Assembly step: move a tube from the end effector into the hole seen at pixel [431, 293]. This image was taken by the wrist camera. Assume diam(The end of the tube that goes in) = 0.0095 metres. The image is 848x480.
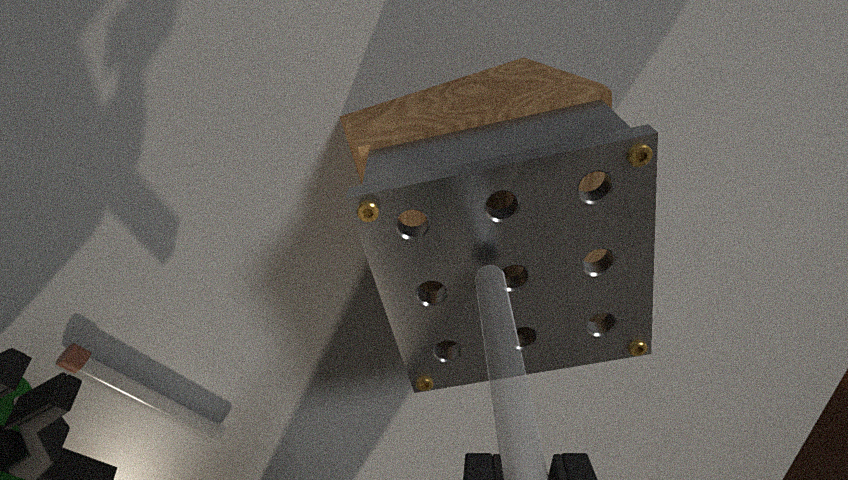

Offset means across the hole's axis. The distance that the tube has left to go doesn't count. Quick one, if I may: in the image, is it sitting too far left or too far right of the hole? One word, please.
right
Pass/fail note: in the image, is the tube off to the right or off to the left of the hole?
Off to the right
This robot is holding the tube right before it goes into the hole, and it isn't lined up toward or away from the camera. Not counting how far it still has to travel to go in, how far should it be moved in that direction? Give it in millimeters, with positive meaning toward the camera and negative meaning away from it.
-9.7 mm
